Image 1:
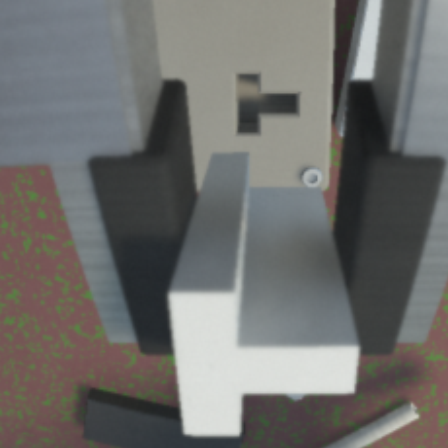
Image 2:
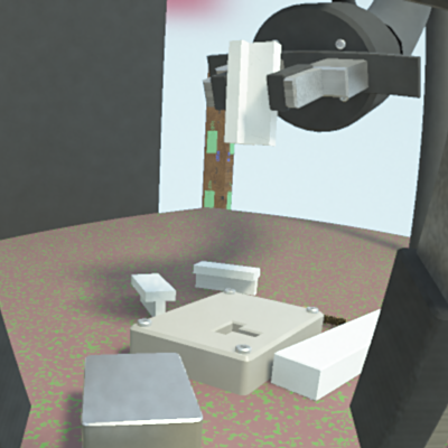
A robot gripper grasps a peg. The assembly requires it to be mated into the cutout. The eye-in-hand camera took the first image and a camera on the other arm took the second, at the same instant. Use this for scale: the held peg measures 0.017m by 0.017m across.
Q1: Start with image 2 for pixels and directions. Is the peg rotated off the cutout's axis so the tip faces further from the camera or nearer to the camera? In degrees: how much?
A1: 0°

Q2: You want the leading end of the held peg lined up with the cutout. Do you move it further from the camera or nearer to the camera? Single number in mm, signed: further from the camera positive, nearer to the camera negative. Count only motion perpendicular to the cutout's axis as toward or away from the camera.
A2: 0.1

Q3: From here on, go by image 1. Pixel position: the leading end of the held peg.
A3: [267, 203]

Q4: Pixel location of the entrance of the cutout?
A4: [266, 104]

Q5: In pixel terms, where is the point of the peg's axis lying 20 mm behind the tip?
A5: [267, 260]

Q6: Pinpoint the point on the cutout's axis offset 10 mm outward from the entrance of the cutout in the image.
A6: [266, 111]

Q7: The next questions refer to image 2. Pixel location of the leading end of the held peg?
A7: [253, 144]

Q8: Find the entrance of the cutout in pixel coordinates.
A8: [240, 330]

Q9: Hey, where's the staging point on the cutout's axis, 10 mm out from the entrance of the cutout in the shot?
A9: [241, 308]

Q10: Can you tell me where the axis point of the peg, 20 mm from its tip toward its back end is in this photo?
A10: [255, 97]

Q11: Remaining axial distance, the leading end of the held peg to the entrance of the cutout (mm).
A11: 80.6 mm

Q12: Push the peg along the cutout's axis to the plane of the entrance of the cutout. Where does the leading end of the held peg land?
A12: [240, 330]

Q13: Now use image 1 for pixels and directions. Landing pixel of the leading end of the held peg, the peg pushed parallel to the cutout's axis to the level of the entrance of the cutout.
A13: [267, 104]
